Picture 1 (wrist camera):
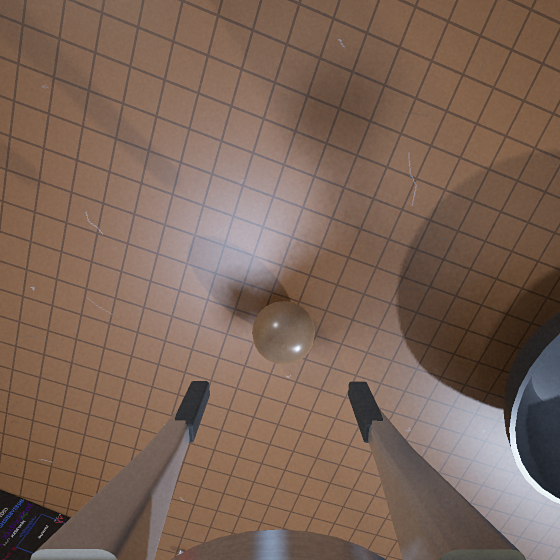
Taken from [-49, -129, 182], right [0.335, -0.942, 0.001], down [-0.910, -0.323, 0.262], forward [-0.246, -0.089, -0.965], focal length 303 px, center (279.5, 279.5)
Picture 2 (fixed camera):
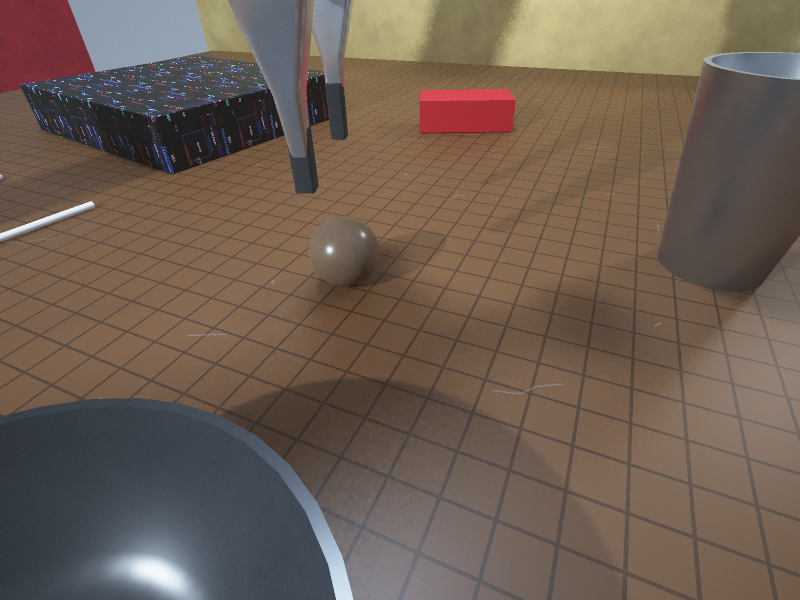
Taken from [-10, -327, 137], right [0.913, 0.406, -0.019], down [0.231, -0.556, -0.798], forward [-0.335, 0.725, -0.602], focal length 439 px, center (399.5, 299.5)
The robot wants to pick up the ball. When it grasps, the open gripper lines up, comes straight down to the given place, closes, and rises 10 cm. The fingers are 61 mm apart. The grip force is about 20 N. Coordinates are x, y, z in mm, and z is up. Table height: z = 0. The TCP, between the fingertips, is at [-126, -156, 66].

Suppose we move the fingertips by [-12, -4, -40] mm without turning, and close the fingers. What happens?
A finger catches its edge, and pushes it aside.
